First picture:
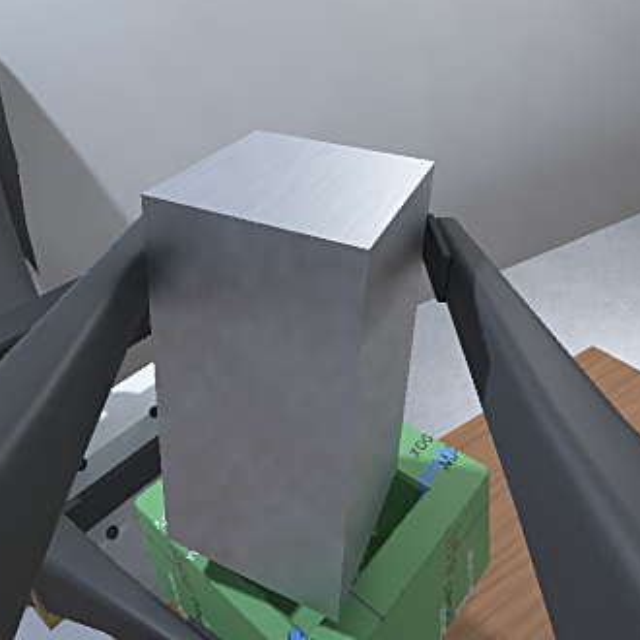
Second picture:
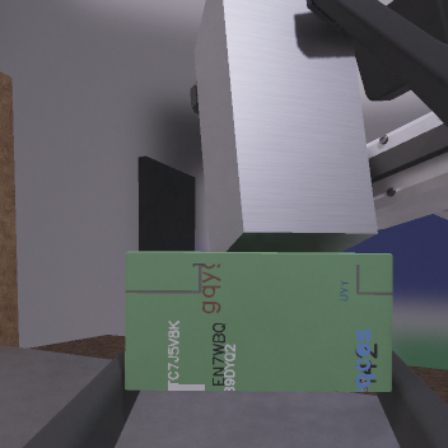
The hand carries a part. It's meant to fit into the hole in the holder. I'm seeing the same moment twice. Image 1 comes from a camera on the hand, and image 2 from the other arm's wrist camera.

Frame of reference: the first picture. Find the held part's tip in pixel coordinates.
(289, 500)

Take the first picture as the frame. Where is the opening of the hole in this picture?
(304, 503)

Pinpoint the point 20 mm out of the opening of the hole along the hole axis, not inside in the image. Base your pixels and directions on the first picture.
(294, 439)

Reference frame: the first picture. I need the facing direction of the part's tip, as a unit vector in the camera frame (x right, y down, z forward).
[-0.04, 0.93, 0.38]

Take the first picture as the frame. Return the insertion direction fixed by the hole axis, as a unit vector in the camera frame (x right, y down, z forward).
[0.11, 0.92, 0.37]

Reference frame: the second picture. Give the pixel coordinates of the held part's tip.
(286, 252)

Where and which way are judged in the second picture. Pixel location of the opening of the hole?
(273, 267)

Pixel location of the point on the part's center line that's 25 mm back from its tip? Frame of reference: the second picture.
(278, 176)

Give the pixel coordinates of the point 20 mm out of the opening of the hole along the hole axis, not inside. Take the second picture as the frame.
(274, 203)

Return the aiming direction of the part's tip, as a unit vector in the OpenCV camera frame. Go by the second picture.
[0.09, 0.99, -0.11]

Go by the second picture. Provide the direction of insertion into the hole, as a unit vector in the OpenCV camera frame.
[-0.01, 1.00, 0.00]

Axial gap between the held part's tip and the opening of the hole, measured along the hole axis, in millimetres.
4.7 mm

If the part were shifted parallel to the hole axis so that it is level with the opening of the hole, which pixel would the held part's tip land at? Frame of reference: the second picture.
(286, 267)

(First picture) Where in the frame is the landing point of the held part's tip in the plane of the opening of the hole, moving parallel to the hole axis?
(292, 515)

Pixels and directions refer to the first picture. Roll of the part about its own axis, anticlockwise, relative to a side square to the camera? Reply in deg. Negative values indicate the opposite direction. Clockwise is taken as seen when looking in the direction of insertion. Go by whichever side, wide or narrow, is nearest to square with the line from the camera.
-24

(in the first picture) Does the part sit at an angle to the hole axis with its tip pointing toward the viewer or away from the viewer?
away

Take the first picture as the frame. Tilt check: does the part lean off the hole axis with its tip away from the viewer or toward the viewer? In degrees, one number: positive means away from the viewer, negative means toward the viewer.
2

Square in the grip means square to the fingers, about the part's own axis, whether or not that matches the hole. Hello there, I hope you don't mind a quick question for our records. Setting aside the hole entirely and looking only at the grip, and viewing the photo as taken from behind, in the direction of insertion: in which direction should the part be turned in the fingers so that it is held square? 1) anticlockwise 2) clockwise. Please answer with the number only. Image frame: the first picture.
1

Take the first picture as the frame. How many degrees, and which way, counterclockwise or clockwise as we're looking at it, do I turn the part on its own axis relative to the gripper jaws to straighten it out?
24 degrees counterclockwise

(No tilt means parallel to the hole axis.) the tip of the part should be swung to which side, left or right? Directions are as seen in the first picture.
right

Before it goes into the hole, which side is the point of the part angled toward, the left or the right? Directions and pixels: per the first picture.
It's angled toward the left.

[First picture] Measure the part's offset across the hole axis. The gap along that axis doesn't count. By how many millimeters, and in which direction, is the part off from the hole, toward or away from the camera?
2.4 mm toward the camera

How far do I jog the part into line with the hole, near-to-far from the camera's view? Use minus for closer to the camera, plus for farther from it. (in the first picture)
+2.4 mm

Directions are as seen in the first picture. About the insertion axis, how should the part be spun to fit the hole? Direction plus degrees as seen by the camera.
CW 19°

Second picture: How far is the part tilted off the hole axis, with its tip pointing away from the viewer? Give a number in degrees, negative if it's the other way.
-6

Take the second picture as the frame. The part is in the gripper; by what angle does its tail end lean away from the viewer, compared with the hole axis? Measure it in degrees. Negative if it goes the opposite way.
6
